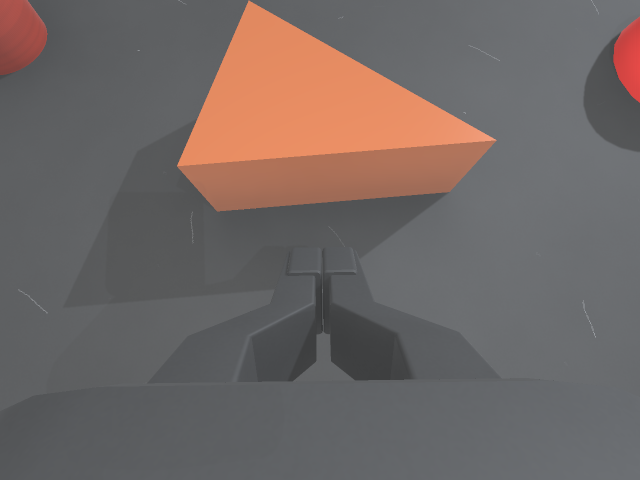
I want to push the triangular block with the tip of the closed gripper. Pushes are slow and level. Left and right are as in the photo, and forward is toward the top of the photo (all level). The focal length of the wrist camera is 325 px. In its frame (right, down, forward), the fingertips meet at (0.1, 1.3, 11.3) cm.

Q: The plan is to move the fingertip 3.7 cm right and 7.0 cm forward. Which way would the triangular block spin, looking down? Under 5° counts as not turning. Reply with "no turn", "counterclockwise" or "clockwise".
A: counterclockwise

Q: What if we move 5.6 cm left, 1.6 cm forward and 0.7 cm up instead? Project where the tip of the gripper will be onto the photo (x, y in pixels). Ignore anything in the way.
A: (157, 227)

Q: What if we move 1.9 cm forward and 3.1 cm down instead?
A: (322, 246)

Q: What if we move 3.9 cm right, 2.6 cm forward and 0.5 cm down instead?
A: (423, 212)
